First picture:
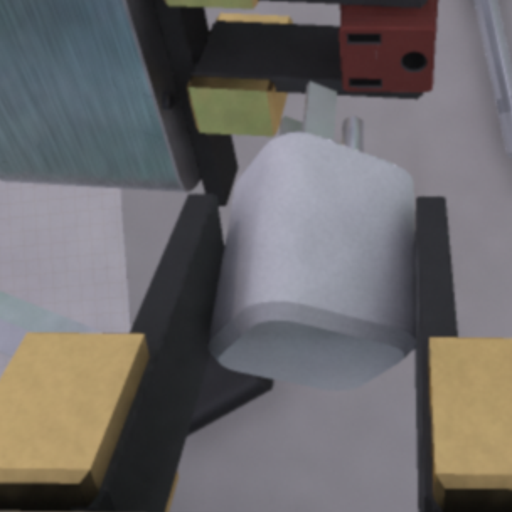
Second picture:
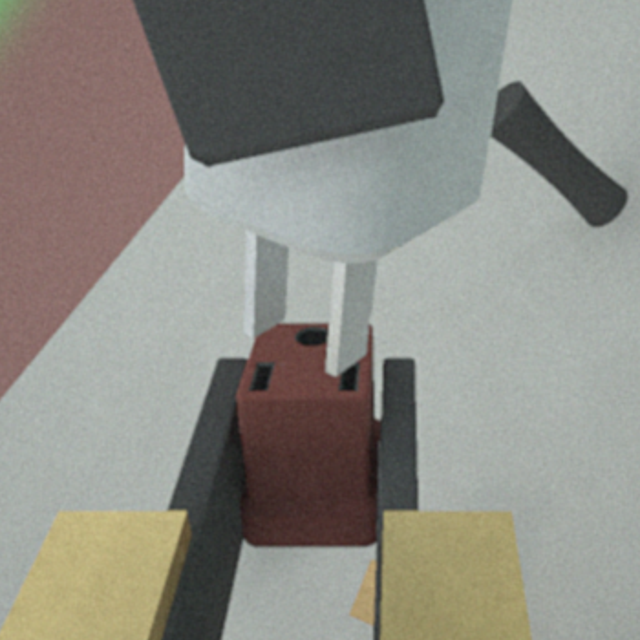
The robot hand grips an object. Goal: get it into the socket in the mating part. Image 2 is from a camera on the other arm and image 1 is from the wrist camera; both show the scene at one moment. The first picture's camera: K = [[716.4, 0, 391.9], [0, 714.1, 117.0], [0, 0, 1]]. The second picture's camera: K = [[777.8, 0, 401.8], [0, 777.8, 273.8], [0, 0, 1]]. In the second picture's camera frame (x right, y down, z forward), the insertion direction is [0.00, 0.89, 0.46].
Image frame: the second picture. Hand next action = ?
Swing the object's tail end 6 deg left, pivoting on its leading end. Roll it 31 deg counterclockwise, as seen from its tail end. Shift the object 2.9 mm left and 12.8 mm to the far side. Then guide it straight in.
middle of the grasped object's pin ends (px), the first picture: (329, 112)
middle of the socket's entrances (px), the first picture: (387, 61)
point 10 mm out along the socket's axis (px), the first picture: (387, 91)
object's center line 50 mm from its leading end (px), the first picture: (312, 333)
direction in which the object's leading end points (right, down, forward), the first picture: [0.00, -0.76, 0.65]
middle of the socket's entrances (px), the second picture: (309, 356)
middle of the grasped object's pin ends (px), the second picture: (328, 330)
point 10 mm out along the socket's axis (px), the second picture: (305, 298)
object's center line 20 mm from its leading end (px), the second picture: (340, 186)
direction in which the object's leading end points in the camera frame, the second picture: [-0.11, 0.89, 0.45]
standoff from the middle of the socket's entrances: 12.2 mm
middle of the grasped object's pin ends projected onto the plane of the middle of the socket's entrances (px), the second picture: (332, 406)
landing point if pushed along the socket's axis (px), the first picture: (333, 76)
